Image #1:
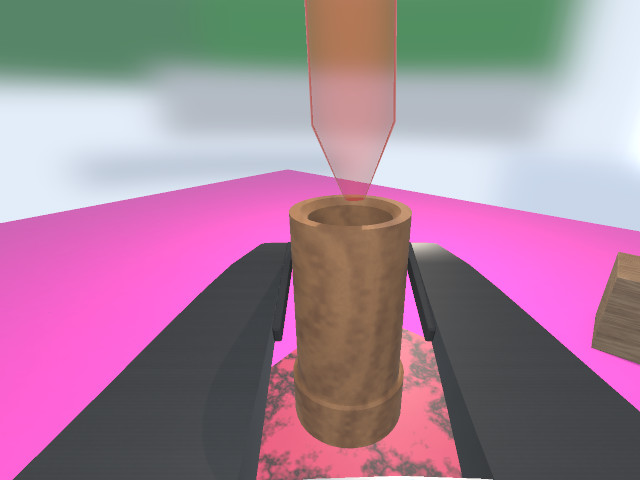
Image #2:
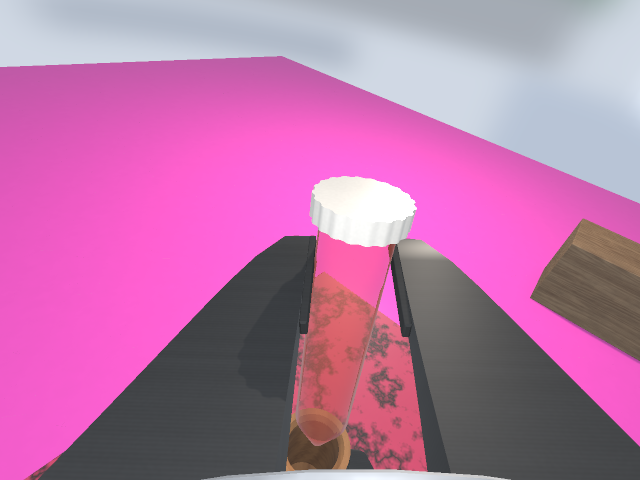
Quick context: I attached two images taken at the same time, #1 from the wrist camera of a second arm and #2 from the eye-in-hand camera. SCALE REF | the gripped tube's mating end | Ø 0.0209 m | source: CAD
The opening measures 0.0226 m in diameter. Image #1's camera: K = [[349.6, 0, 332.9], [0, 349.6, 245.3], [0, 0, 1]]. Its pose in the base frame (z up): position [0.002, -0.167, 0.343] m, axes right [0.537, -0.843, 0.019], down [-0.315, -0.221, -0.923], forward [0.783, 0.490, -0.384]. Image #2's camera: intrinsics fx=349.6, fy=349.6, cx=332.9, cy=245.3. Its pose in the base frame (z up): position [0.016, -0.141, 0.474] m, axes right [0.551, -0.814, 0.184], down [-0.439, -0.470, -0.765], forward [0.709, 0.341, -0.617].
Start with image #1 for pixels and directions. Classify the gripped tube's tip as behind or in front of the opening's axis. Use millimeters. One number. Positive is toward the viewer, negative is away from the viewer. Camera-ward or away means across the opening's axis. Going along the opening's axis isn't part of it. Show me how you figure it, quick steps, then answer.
Image #1: leading end at x=354, y=199, opening at x=350, y=209
Image #2: leading end at x=317, y=439, opening at x=313, y=445
Let g be the gap along the axis, d the offset away from image #1's camera, and s the offset to the right in image #1
s ≈ 1.2 mm
In image #1 it looks 2.7 mm out along the axis: 0.96 g + 0.28 d = 2.7
In image #2 it looks 2.4 mm out along the axis: 0.38 g + 0.91 d + 0.16 s = 2.4
Solving: g = 2.4 mm, d = 1.4 mm
Final answer: -1.4

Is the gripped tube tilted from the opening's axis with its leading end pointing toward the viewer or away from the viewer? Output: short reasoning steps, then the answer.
If it were straight, the gripped tube would be seen about 75° from end-on
It's seen about 81° from end-on
Its rear end leans 81 - 75 = 6° away from the viewer, so its leading end points toward the viewer
Final answer: toward
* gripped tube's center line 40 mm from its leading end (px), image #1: x=351, y=27
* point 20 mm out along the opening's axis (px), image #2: x=319, y=423
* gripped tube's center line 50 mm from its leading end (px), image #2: x=332, y=361
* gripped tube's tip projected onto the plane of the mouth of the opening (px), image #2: x=316, y=442
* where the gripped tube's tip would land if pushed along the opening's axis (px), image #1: x=354, y=207

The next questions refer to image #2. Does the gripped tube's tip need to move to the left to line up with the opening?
yes

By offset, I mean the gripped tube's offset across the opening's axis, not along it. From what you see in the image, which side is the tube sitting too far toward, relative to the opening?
The right
